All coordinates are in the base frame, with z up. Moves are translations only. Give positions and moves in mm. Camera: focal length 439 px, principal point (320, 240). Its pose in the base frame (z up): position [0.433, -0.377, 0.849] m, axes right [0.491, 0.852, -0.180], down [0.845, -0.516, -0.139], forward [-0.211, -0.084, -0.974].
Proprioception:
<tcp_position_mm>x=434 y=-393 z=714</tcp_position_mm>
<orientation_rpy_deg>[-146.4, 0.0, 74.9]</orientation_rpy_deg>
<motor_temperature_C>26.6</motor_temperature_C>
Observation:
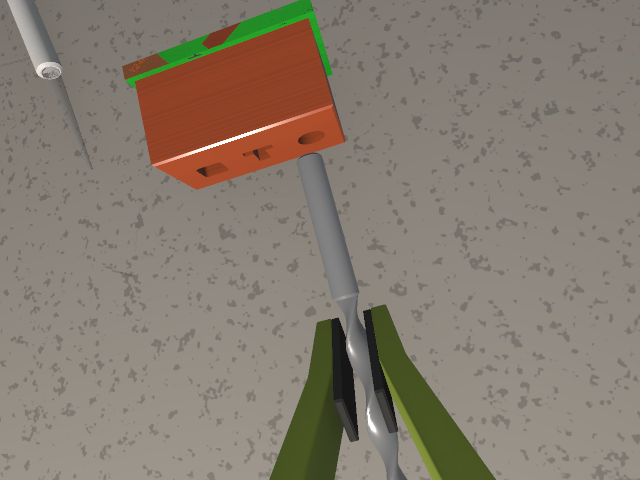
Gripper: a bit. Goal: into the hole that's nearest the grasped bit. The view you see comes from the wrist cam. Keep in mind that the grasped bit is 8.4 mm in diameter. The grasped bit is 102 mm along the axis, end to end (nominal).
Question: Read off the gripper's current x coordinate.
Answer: 434 mm
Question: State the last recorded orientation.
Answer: [-146.4, 0.0, 74.9]
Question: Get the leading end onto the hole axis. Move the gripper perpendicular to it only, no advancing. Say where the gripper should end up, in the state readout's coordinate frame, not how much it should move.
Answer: x=435 y=-390 z=717
